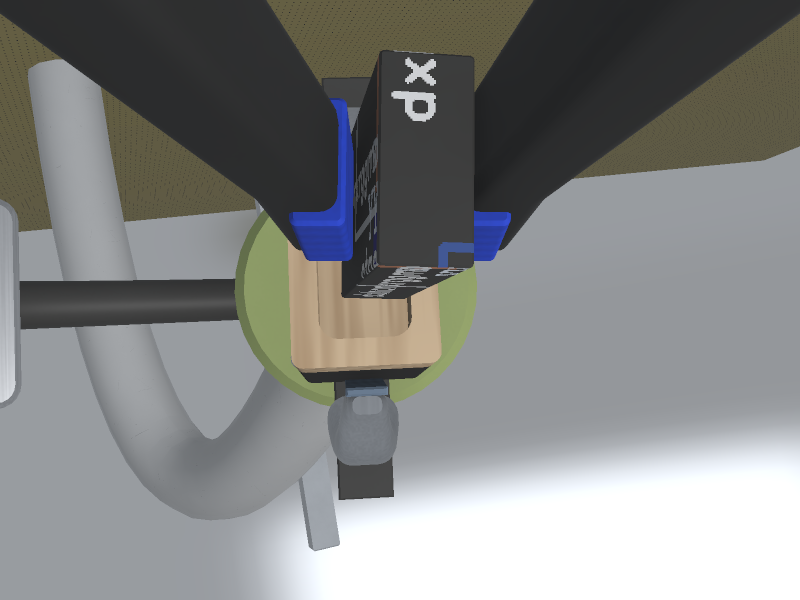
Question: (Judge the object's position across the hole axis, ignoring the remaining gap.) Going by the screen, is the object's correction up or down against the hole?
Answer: The correction is down on the screen.

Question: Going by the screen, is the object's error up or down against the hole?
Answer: The error is up on the screen.

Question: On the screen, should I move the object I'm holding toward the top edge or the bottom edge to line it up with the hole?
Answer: bottom

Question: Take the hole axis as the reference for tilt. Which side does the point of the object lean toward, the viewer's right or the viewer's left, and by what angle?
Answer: The viewer's left, 5.2°

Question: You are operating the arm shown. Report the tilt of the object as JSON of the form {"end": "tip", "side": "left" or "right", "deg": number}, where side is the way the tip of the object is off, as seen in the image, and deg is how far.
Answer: {"end": "tip", "side": "left", "deg": 5.2}

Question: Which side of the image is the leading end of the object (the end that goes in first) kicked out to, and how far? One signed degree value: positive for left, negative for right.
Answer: 5.2°

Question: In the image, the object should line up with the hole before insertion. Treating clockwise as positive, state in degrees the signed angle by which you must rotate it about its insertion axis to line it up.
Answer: -3.1°

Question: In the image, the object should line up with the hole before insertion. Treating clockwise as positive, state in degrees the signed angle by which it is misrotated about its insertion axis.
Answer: +3.1°

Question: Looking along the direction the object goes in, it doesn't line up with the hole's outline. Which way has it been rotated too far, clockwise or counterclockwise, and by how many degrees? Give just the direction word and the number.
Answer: clockwise 3.1

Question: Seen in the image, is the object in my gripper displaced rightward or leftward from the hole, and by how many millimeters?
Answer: Rightward, 1.6 mm

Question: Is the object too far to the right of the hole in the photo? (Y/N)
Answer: Y

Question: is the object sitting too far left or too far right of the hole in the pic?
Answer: too far right

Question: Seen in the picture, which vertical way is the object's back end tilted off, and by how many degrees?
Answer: Down, 4.8°

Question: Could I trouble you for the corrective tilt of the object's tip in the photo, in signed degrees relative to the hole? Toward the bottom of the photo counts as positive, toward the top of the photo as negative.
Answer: +4.8°

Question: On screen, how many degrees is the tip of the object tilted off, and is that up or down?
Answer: 4.8°, up
